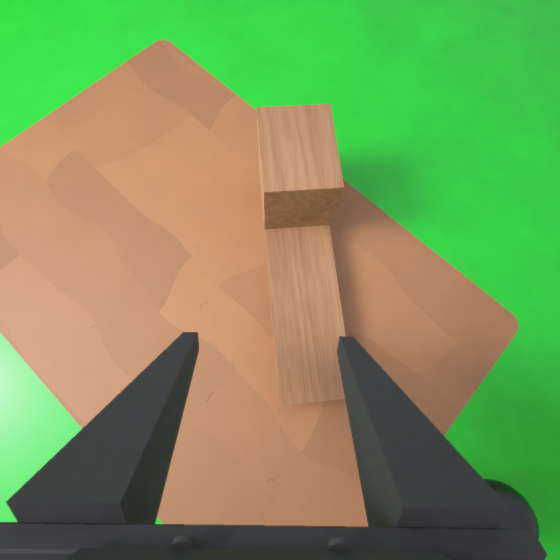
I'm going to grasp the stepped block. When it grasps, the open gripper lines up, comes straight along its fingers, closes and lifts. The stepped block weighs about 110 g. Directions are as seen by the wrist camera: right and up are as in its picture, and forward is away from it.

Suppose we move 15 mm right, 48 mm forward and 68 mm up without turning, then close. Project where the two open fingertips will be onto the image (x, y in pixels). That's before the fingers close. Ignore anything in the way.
(243, 212) and (349, 216)

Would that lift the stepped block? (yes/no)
no

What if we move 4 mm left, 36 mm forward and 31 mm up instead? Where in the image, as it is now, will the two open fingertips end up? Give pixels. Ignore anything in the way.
(207, 273) and (320, 277)

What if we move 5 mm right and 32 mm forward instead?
(220, 330) and (336, 333)

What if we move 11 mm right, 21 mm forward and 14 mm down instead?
(229, 360) and (351, 363)

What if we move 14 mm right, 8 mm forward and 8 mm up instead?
(231, 320) and (363, 324)
